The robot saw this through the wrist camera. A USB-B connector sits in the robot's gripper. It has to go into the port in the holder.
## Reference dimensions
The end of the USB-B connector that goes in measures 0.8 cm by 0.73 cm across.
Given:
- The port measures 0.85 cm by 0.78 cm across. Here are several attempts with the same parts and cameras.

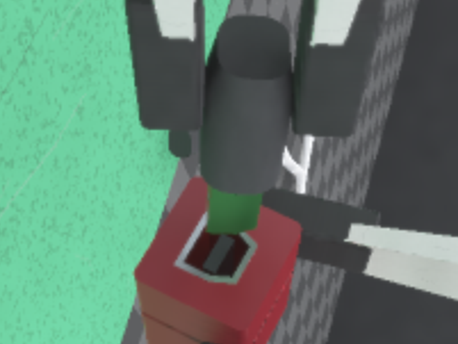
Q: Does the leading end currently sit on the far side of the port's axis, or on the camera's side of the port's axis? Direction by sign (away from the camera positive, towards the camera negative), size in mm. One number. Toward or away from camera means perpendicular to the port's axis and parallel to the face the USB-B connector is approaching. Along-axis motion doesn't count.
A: 3

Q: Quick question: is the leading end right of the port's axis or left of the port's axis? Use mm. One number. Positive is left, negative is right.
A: -2

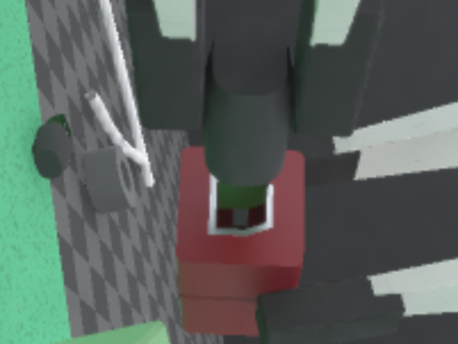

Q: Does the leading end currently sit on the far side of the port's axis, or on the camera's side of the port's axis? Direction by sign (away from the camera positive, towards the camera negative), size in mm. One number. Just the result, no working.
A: 0

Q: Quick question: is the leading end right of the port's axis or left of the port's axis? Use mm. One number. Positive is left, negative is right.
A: 0

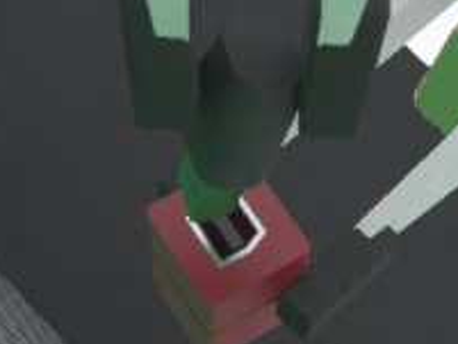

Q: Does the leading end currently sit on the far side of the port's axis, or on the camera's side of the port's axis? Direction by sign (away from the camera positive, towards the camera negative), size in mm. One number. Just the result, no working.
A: -1

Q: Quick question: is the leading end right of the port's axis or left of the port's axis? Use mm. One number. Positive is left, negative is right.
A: 4

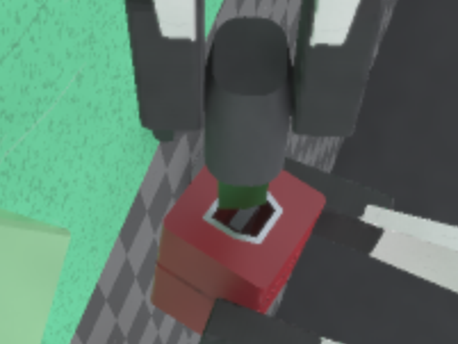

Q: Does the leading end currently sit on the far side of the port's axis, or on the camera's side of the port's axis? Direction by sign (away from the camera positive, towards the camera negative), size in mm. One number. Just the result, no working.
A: -1

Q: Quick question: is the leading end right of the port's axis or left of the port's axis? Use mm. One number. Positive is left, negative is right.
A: 2

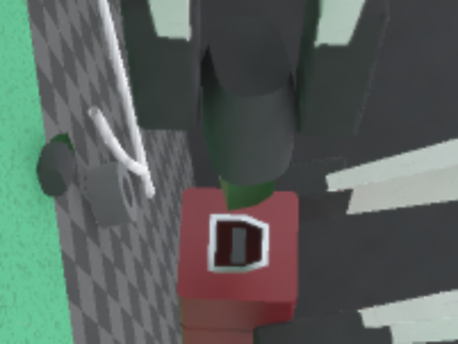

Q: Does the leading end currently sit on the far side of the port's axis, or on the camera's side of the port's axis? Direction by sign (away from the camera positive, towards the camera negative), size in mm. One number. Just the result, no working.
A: 2

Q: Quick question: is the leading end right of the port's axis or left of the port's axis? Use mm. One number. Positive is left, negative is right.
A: 0

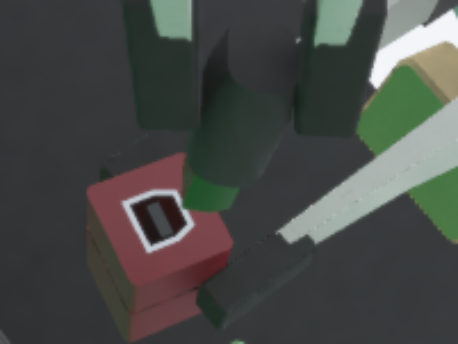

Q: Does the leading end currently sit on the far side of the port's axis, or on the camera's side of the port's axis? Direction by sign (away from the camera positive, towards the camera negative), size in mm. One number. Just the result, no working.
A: -5

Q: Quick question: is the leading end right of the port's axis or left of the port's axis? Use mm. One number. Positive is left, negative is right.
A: -6

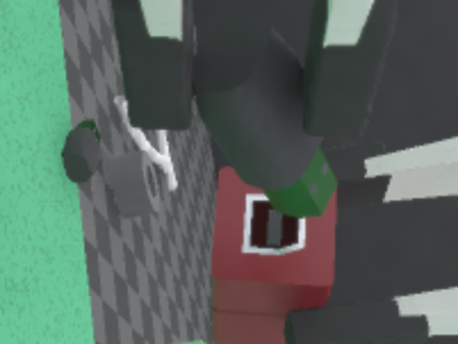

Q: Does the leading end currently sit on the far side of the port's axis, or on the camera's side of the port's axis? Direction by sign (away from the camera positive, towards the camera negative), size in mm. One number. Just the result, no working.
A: -1

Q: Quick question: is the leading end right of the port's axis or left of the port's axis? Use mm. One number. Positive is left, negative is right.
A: -4

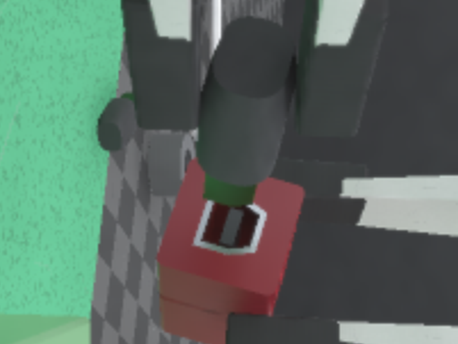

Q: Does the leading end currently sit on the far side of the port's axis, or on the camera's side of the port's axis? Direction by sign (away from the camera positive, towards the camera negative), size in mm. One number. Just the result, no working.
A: 1

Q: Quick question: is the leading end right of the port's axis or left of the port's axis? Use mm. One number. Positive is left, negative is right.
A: 0
